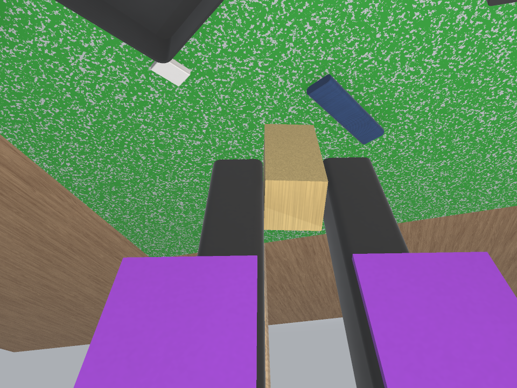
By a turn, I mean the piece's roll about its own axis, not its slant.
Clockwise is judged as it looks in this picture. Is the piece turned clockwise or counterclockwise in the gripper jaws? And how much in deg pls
clockwise, 2.5°

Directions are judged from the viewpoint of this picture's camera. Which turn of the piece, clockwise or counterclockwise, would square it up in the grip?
counterclockwise
